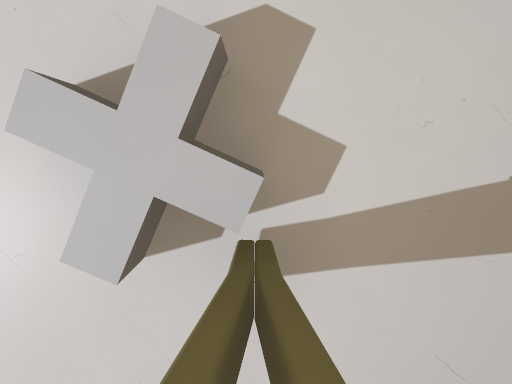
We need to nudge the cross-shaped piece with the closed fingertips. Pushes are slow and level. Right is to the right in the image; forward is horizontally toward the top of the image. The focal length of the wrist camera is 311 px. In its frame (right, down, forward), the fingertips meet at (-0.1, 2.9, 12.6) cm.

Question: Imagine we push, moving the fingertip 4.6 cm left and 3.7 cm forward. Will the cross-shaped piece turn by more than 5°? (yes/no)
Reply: yes

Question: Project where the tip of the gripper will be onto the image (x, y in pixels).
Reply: (135, 172)

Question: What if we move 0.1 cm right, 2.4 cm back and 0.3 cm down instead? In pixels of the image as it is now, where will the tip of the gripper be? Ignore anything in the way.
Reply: (257, 313)

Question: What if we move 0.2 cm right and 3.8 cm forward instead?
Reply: (260, 169)
